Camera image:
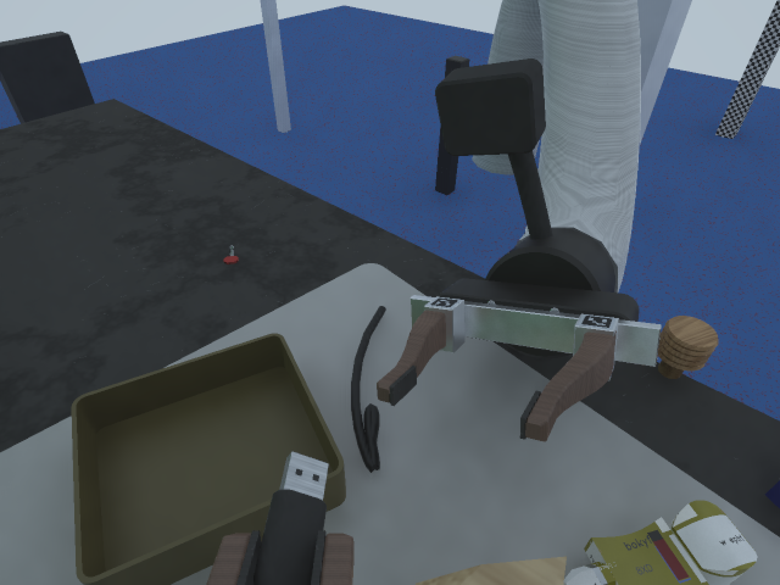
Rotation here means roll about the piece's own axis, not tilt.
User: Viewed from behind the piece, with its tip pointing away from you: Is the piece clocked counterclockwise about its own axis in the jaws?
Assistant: No

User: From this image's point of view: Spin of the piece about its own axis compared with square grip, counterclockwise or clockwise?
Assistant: Clockwise

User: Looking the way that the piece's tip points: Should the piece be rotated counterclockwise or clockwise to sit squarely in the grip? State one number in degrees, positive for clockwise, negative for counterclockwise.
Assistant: -29

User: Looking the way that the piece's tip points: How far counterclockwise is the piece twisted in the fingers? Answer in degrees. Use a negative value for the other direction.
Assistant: -29
